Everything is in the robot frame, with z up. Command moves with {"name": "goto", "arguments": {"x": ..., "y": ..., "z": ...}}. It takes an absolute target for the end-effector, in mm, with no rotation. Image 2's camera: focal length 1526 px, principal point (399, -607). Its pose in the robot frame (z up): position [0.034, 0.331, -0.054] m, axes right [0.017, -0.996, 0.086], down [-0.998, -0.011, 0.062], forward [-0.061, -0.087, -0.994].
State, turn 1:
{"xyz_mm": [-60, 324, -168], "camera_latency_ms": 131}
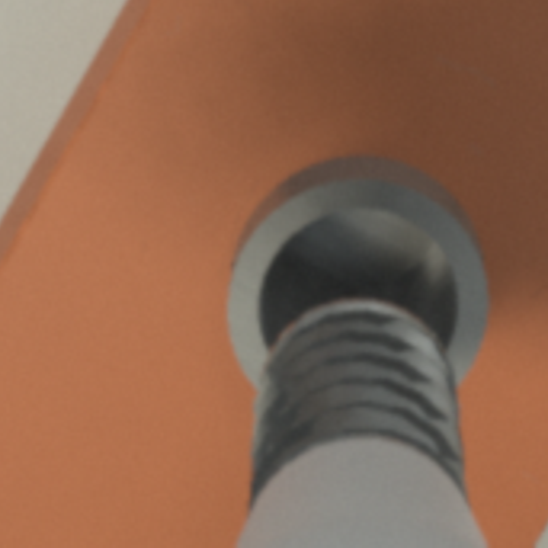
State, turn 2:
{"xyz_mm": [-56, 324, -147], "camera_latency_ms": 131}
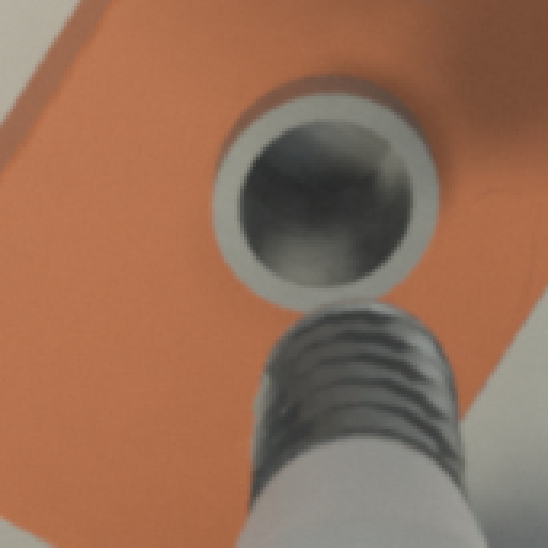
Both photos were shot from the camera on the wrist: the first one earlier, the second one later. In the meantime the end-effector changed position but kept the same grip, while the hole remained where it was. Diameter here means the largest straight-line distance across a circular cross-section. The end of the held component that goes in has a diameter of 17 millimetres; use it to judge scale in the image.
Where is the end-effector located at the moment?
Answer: [-56, 324, -147]

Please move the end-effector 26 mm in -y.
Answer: {"name": "goto", "arguments": {"x": -56, "y": 298, "z": -147}}

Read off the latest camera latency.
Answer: 131 ms
